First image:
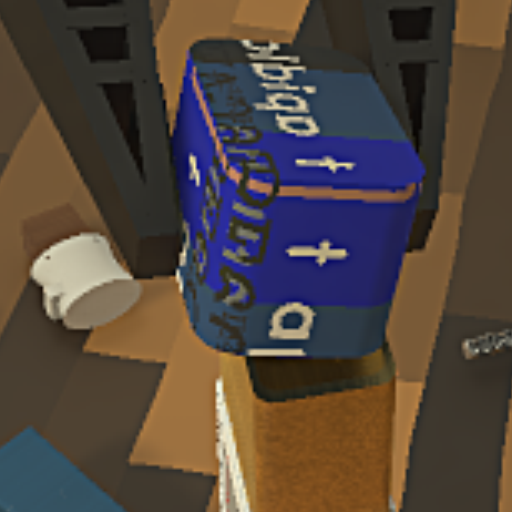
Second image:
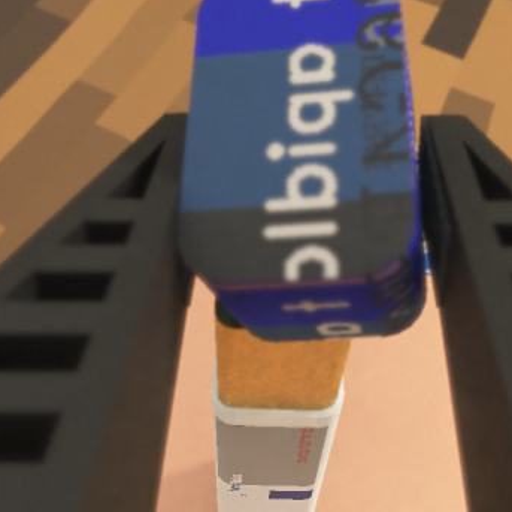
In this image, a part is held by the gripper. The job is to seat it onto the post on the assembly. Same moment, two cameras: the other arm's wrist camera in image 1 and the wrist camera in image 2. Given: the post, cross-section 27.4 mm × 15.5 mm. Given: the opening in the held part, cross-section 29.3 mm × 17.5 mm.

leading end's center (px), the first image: (265, 273)
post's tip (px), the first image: (303, 303)
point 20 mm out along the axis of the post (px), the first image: (303, 164)
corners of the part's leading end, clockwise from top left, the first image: (152, 194), (321, 203), (392, 360), (198, 356)
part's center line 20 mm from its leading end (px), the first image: (301, 109)
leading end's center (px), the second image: (328, 193)
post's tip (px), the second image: (289, 218)
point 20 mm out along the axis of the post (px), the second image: (299, 110)
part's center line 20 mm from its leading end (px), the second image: (296, 106)
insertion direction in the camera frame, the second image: [-0.08, 0.67, 0.74]
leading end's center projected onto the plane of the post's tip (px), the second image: (324, 219)
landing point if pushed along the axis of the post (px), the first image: (266, 310)

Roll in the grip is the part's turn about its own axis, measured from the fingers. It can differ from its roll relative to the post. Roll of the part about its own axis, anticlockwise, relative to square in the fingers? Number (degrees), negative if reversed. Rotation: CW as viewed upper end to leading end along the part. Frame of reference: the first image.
+1

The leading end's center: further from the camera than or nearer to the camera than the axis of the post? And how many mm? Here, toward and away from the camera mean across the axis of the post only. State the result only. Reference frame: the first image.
nearer, 0.8 mm

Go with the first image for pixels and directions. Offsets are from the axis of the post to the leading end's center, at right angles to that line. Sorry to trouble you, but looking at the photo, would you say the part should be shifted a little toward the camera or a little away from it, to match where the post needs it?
away

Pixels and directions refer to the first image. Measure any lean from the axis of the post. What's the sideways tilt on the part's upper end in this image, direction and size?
Right, 11°

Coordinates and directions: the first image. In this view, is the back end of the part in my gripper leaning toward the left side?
No

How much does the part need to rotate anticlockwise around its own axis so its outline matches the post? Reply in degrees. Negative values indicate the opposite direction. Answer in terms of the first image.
0

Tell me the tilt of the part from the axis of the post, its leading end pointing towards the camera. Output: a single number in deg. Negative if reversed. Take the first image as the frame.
+13

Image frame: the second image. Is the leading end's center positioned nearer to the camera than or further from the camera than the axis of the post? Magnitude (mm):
further, 0.4 mm
